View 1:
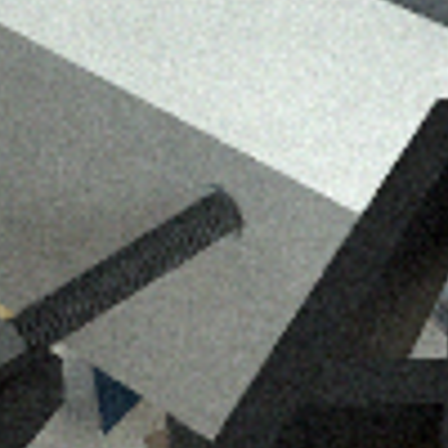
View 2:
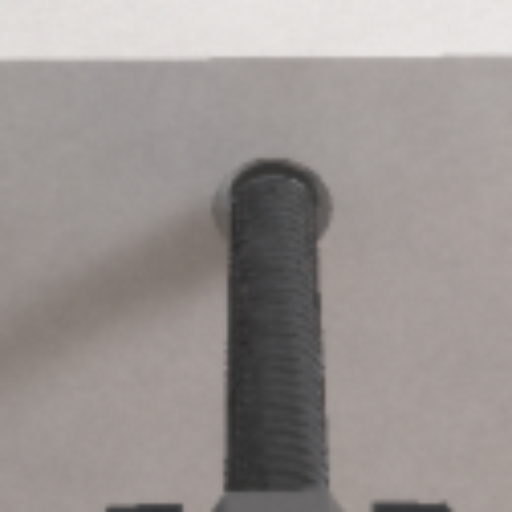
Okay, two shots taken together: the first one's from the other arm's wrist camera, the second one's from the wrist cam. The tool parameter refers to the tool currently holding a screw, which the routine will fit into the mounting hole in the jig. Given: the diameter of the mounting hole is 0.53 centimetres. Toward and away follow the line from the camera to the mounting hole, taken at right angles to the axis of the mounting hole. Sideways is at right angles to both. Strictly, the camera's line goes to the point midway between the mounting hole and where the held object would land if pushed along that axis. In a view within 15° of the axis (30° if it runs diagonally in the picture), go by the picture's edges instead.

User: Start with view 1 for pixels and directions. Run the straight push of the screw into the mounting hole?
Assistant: Yes. It's lined up and straight, so push it straight in.
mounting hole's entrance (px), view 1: (222, 212)
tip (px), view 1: (221, 212)
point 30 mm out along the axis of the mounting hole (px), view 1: (0, 351)
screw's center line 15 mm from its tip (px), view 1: (115, 278)
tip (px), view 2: (272, 209)
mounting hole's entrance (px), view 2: (272, 209)
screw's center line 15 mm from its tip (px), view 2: (275, 366)
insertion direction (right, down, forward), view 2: [-0.01, -0.51, 0.86]
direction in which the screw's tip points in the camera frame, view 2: [-0.01, -0.51, 0.86]
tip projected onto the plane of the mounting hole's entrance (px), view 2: (272, 207)
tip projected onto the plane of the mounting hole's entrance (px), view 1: (222, 211)
